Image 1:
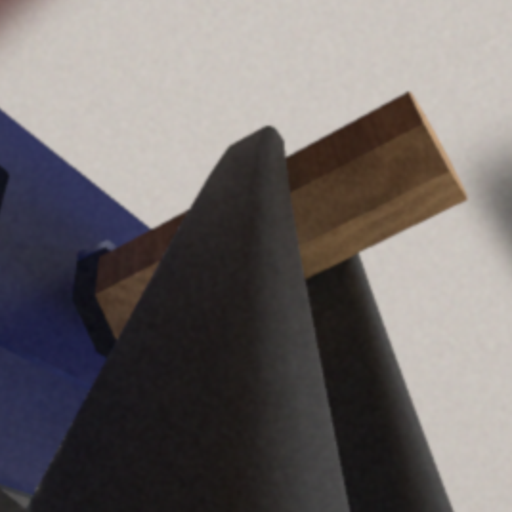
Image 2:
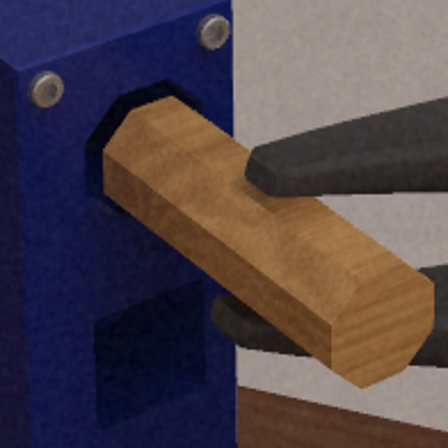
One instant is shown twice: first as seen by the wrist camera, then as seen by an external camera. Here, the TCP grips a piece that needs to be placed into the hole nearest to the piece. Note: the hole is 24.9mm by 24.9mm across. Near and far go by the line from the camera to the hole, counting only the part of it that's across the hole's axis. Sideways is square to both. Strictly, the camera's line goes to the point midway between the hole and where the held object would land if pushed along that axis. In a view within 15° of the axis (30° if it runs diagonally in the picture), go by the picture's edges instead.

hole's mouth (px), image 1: [121, 304]
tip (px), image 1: [133, 299]
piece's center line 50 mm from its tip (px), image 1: [346, 191]
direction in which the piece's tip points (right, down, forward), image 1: [-0.86, 0.47, 0.20]
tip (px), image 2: [152, 153]
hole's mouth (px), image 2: [145, 150]
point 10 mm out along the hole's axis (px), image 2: [175, 172]
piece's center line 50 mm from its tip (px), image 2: [314, 275]
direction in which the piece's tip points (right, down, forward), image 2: [-0.57, -0.34, 0.75]
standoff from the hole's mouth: 3 mm
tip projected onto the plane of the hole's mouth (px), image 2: [144, 147]
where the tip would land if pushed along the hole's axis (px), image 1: [123, 305]
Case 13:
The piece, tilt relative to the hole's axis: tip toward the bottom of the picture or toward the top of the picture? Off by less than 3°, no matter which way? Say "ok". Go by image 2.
ok
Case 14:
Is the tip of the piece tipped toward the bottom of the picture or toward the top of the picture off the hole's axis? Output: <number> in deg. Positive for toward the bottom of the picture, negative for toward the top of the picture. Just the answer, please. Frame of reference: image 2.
0
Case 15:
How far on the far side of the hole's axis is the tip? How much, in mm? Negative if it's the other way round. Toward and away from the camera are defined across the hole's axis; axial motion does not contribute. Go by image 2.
0
